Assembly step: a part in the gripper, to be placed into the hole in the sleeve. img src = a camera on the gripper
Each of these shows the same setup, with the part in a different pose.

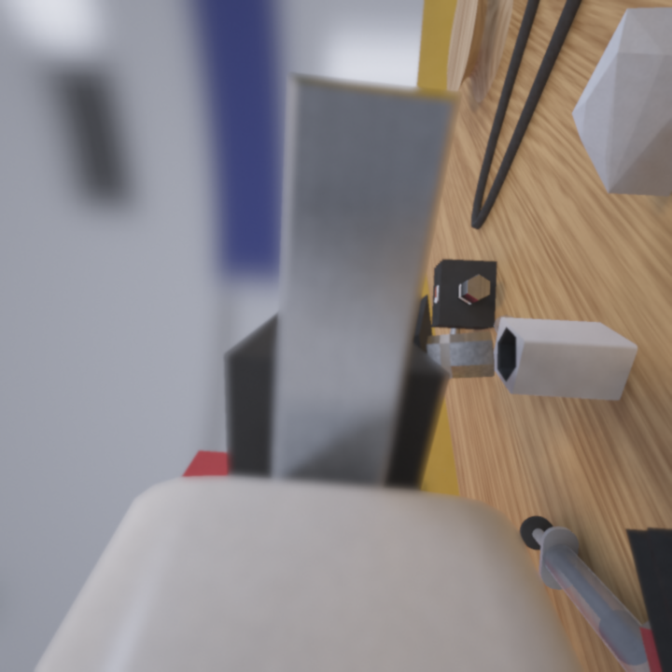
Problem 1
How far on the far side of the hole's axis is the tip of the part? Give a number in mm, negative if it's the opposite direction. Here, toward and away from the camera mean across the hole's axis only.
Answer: -5
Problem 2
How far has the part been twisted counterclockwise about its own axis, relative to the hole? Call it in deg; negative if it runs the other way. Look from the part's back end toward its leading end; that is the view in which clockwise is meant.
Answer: 0
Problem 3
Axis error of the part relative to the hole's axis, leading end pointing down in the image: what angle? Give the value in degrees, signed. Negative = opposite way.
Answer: -7
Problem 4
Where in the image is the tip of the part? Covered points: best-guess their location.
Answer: [492, 353]

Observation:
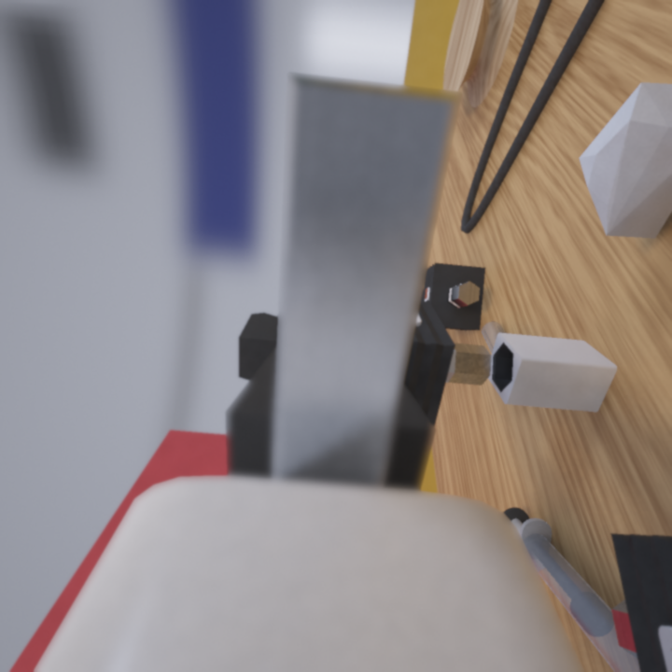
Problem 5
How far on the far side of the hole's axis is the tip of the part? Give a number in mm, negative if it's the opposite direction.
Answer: 0
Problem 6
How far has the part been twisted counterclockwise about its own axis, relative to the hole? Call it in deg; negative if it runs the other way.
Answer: 0
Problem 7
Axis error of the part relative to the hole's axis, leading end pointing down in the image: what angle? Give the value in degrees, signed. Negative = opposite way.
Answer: 0
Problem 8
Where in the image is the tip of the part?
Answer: [483, 365]

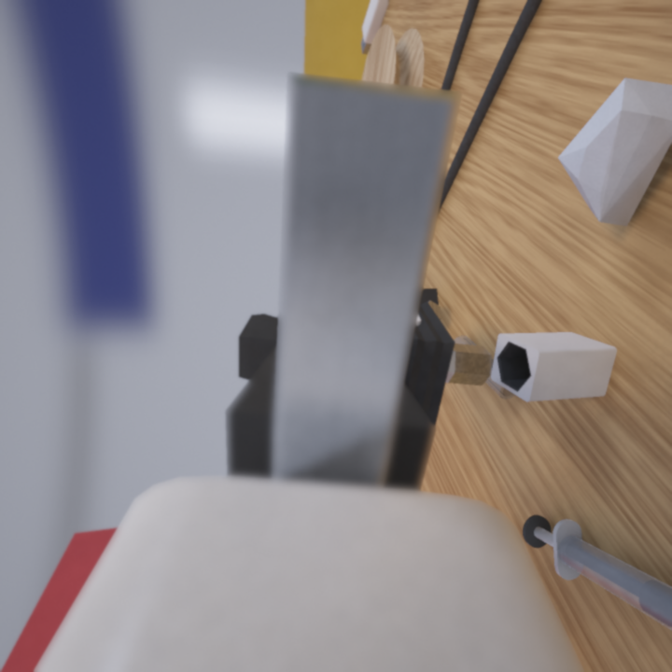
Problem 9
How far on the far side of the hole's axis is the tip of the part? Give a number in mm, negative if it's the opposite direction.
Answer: 3
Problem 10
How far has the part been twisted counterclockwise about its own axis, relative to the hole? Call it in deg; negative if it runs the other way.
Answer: -7
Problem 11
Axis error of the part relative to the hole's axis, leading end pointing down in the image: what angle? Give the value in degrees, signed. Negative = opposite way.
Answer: 8
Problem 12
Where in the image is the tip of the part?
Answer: [483, 365]

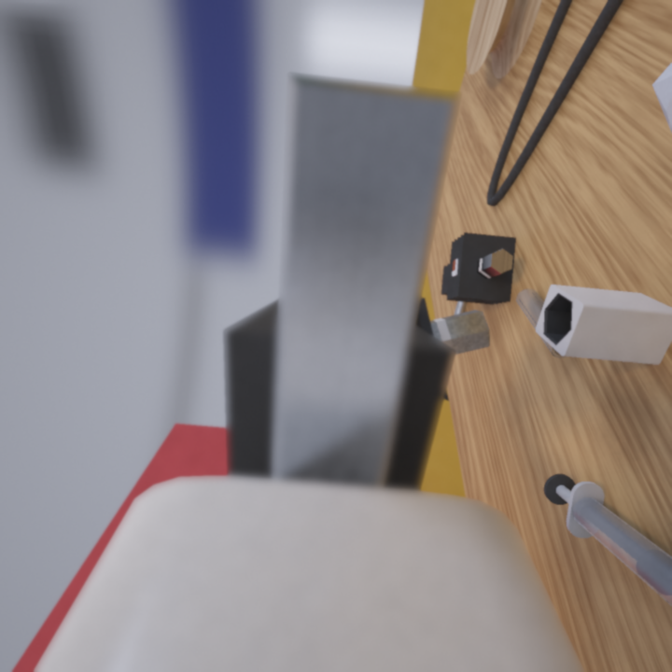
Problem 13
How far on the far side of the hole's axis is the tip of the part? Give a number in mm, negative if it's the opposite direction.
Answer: 1
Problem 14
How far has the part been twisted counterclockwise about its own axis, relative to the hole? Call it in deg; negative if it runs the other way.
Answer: 18
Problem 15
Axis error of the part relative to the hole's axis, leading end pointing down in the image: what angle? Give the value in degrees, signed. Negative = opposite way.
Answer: -20
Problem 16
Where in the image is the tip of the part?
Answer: [483, 327]

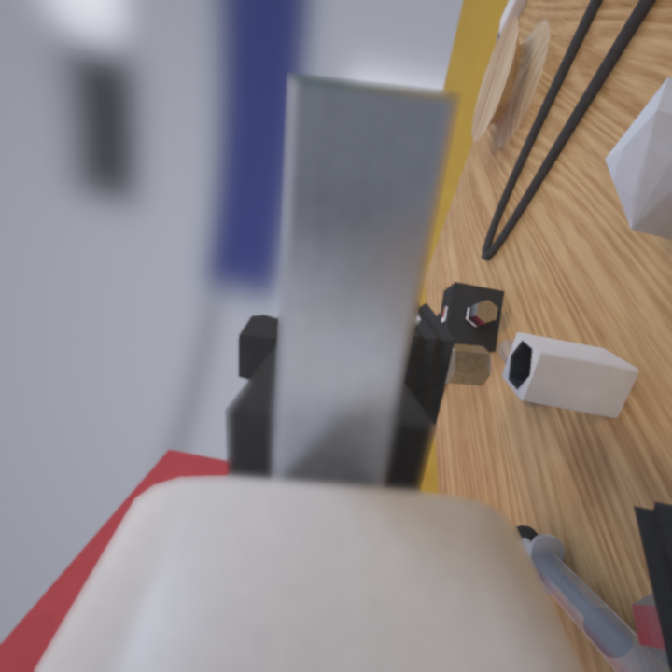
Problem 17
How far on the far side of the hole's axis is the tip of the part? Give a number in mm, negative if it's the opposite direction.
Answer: 1
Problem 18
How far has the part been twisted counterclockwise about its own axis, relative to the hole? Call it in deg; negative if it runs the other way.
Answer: -2
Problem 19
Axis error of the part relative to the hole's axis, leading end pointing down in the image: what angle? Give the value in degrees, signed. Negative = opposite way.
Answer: -6
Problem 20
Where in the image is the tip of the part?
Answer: [483, 366]

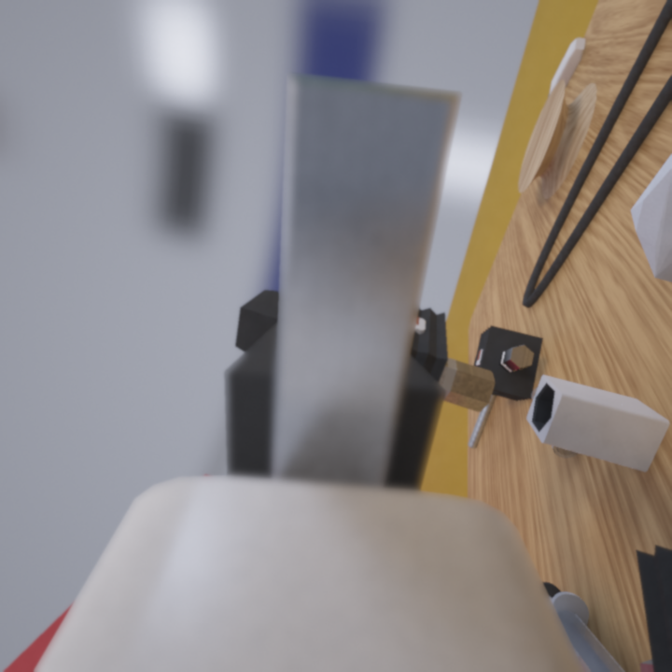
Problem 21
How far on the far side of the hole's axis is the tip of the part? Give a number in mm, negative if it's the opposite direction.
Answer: -11
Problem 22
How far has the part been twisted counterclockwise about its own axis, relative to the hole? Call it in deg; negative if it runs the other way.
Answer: -11
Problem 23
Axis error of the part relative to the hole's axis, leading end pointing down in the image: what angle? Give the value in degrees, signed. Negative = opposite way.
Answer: 3
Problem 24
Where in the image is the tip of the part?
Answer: [486, 392]

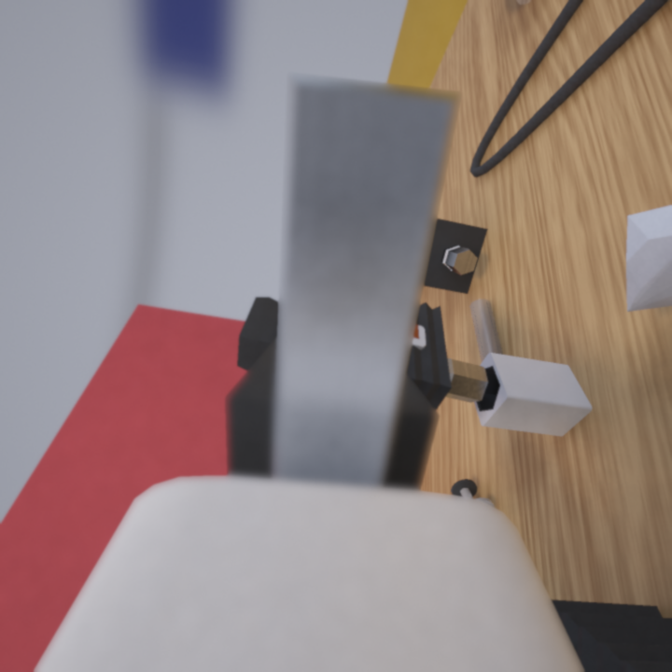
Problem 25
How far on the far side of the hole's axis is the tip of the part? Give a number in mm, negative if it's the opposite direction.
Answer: -1
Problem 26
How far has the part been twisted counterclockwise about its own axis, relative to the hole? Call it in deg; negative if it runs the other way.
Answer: 0
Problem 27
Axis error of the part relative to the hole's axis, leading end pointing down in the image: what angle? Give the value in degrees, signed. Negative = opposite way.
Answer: 5
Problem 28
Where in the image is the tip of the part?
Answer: [478, 385]

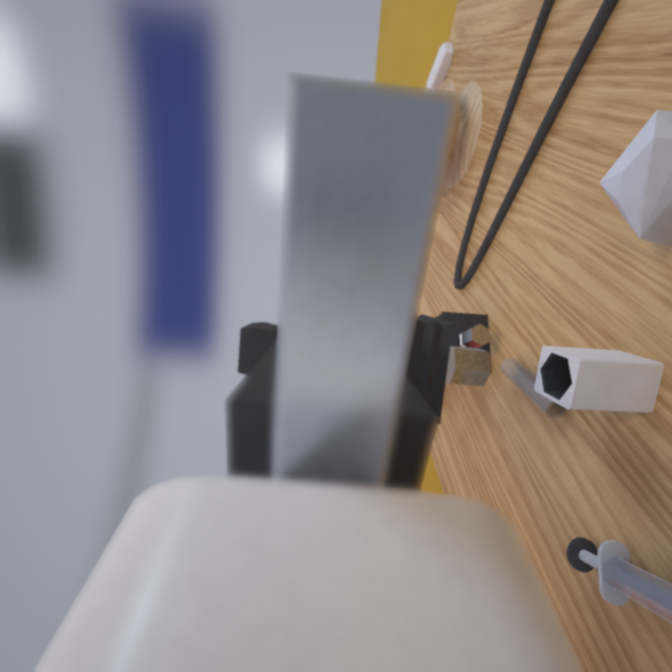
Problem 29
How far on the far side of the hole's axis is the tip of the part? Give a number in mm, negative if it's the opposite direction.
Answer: -1
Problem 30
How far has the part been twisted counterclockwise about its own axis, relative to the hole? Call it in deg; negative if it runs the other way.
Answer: 4
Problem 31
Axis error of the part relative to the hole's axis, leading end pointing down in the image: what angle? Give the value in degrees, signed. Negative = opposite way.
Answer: 2
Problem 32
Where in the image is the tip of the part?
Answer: [483, 367]
